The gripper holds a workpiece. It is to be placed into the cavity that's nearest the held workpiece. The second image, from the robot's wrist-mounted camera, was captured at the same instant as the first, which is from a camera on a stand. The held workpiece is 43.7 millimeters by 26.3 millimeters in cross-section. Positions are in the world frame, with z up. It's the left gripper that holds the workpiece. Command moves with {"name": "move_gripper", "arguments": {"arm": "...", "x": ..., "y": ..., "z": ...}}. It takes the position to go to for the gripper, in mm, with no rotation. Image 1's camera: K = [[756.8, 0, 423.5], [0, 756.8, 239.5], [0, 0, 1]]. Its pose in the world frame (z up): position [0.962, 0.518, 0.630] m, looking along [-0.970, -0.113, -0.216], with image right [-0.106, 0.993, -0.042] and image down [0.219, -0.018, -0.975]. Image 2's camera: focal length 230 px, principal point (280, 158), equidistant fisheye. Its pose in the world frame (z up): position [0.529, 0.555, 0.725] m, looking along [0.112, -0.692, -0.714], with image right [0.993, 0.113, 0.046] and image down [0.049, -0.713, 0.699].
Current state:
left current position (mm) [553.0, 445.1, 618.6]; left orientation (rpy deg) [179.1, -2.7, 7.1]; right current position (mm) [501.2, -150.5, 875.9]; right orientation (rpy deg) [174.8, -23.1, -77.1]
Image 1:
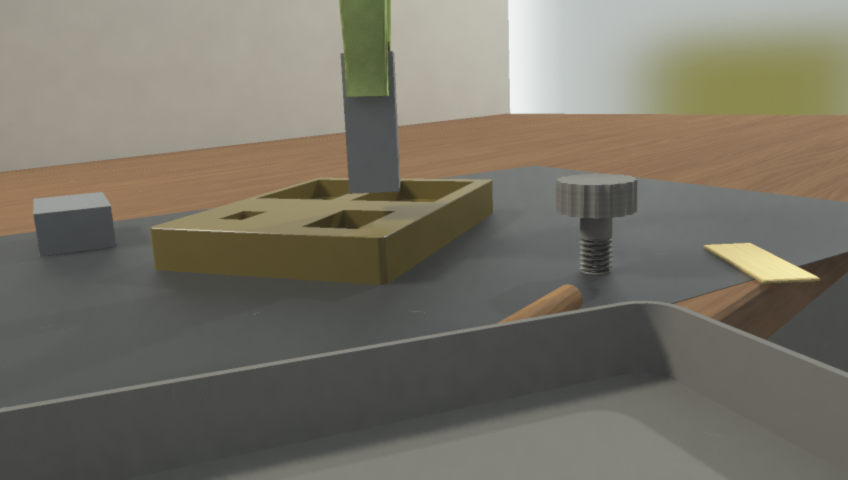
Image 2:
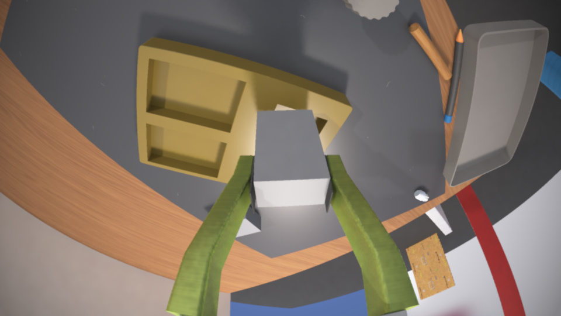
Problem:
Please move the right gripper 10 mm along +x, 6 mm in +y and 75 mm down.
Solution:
{"name": "move_gripper", "arguments": {"arm": "right", "x": 511.2, "y": -144.5, "z": 800.9}}

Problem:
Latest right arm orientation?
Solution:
[174.8, -23.1, -77.1]

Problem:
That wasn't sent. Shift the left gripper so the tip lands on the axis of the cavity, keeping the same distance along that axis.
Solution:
{"name": "move_gripper", "arguments": {"arm": "left", "x": 566.5, "y": 432.2, "z": 618.6}}
